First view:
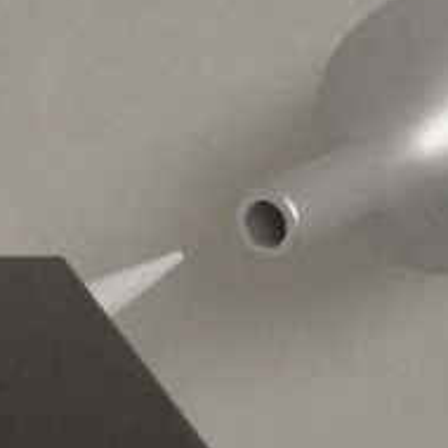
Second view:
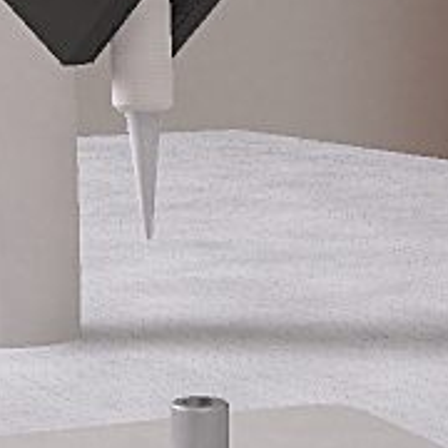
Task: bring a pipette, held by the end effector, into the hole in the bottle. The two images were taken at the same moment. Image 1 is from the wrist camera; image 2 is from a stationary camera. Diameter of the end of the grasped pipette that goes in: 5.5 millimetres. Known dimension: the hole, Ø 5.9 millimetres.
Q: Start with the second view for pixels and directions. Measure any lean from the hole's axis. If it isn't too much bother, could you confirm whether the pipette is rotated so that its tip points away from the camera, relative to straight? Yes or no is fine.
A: No

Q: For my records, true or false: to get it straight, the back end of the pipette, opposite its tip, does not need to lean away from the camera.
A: True

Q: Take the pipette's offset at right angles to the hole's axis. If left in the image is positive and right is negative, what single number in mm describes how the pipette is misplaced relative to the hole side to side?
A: +8.0 mm

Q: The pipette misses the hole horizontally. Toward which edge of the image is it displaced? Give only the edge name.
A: left

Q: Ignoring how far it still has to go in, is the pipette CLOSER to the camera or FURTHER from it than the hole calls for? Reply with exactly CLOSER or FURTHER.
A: FURTHER

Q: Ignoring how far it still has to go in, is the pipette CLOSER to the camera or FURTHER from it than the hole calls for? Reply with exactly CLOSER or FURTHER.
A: FURTHER
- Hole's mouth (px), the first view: x=265, y=224
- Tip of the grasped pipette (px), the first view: x=179, y=256
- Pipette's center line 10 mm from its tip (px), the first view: x=123, y=287
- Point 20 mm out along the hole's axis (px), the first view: x=164, y=274
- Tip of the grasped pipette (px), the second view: x=148, y=240
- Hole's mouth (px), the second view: x=199, y=402
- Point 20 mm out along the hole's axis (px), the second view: x=199, y=277
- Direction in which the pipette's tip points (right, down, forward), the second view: [0.04, 0.99, 0.15]
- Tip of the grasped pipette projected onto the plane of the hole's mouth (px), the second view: x=149, y=400
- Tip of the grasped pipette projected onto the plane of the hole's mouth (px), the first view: x=311, y=191

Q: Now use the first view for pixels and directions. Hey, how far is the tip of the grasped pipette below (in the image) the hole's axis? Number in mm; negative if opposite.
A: -1.1

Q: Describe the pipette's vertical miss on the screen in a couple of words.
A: Too far up
